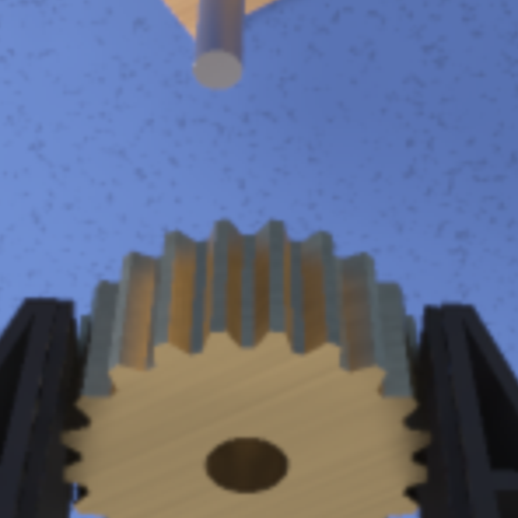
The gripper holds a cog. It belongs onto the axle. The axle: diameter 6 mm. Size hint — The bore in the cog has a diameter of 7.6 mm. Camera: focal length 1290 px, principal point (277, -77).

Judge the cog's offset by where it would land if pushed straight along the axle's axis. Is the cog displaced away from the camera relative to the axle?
Yes
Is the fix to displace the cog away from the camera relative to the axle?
No
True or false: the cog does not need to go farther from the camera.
True
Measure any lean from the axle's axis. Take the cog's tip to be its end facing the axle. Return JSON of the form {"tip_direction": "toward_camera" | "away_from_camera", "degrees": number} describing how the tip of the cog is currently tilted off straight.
{"tip_direction": "away_from_camera", "degrees": 3}
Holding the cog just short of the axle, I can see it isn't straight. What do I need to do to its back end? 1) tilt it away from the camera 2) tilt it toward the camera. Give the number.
1
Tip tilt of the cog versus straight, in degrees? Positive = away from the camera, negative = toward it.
+3°
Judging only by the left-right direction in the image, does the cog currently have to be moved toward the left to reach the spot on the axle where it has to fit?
Yes
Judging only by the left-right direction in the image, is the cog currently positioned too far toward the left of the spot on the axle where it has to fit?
No
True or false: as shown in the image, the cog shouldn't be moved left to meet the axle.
False
